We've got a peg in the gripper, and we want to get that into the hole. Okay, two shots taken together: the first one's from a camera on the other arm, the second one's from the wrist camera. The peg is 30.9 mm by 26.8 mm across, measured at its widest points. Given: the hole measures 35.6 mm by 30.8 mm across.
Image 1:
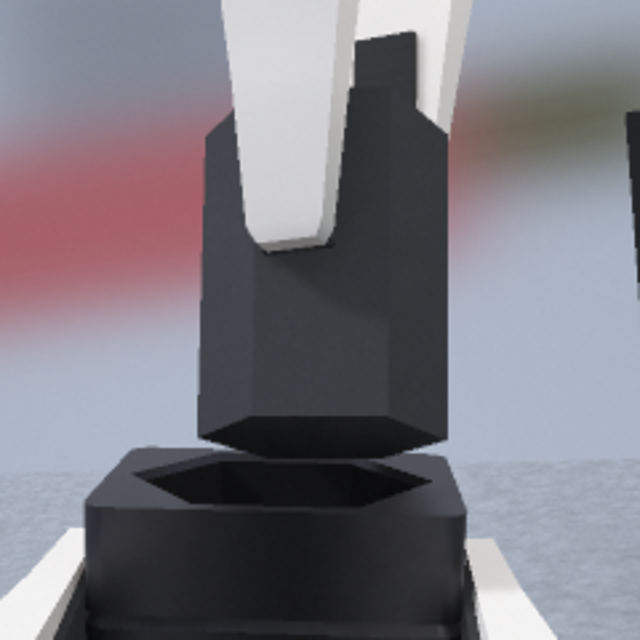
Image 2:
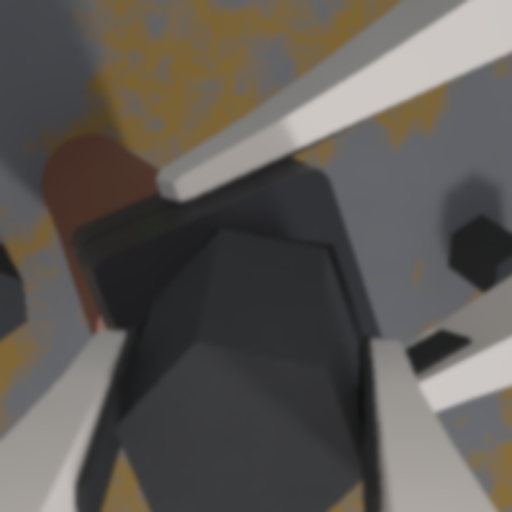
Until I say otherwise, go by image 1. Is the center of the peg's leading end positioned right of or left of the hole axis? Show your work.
Leading end at (321, 439), hole at (281, 477)
Gap along the axis ≈ 5.0 mm
Pushed straight in, it lands at (320, 478)
Its miss has a component of 39.2 px right
Scale that way ≈ 8.04 px/mm
Offset = 39.2 / 8.04 = 4.9 mm
So: right
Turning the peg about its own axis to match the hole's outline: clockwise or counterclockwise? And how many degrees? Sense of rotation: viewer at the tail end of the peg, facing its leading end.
0 degrees
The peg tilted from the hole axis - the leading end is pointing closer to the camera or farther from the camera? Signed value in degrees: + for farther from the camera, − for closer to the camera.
-21
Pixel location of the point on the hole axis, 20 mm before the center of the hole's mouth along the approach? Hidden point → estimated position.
(283, 315)
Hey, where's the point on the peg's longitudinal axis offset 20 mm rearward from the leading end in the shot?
(323, 282)
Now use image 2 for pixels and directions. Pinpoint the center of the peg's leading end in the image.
(256, 322)
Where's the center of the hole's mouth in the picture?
(256, 341)
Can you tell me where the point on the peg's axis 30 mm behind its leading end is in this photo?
(244, 417)
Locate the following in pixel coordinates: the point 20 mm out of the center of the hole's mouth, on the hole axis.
(297, 381)
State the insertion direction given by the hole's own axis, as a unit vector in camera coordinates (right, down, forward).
[-0.27, -0.31, 0.91]
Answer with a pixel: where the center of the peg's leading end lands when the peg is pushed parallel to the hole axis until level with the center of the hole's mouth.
(246, 313)
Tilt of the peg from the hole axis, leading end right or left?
right
